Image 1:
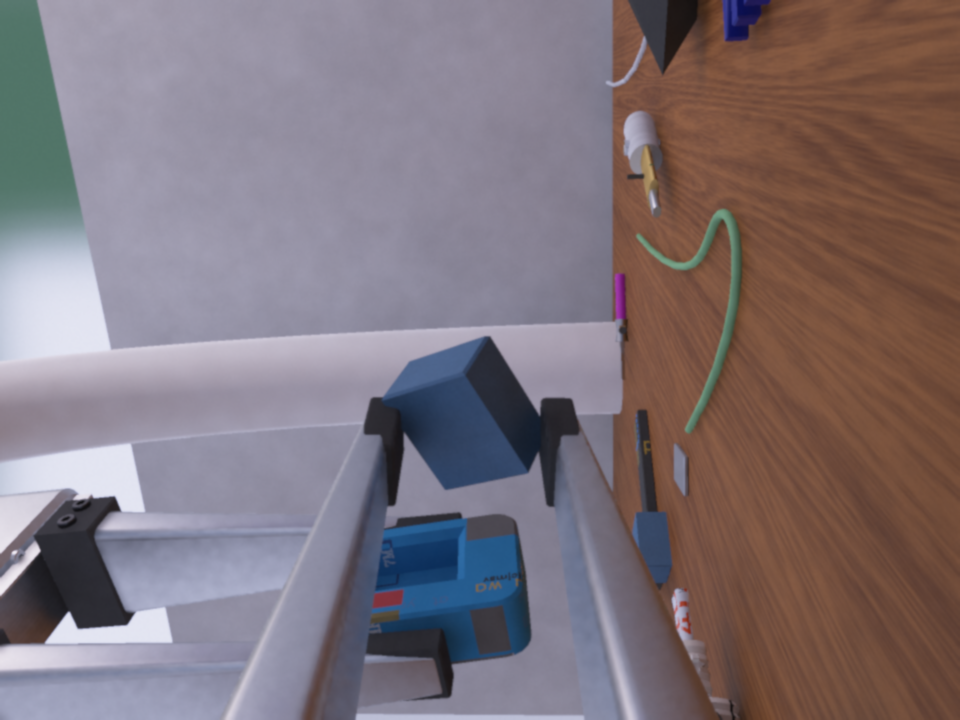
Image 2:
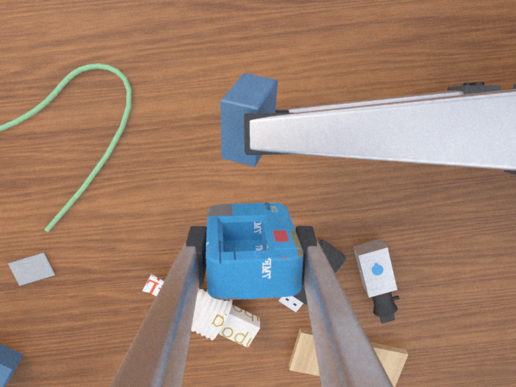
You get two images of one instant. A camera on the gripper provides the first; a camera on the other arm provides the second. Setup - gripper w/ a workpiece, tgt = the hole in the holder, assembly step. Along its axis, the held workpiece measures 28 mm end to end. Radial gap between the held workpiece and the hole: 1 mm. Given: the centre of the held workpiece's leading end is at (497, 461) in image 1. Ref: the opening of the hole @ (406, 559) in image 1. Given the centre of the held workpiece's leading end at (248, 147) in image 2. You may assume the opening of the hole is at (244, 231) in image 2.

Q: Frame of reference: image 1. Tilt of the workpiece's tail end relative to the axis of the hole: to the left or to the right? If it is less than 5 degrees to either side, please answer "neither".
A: left
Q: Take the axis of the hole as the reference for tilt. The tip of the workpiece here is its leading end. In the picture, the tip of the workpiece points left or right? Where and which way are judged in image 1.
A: right
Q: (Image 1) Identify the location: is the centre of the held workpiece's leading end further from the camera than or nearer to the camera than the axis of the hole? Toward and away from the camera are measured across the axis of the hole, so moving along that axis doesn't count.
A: nearer
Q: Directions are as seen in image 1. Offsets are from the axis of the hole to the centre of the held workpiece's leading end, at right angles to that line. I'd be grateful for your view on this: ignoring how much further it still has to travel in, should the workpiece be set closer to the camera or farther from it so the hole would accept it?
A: farther
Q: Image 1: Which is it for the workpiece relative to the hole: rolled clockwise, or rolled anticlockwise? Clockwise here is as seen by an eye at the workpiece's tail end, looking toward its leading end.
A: clockwise
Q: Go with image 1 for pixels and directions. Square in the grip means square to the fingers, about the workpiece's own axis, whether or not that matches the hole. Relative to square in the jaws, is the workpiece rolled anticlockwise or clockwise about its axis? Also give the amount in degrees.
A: 24.6 degrees clockwise
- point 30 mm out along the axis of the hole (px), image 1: (380, 456)
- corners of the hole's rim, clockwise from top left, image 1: (360, 545), (457, 531), (456, 574), (351, 589)
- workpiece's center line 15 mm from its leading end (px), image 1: (464, 411)
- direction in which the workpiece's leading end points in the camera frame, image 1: [0.50, 0.79, 0.36]
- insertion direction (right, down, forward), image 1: [0.17, 0.90, 0.40]
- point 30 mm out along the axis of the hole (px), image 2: (243, 158)
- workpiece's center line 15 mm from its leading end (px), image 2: (249, 117)
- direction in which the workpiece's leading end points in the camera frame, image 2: [-0.04, 0.73, 0.68]
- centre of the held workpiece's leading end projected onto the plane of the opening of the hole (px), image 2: (248, 203)
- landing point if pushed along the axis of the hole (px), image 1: (514, 553)
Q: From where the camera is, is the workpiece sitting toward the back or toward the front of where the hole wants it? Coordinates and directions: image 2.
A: back
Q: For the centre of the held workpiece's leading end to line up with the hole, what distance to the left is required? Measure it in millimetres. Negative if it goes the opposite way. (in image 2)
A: 2
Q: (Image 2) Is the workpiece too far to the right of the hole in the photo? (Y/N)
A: Y
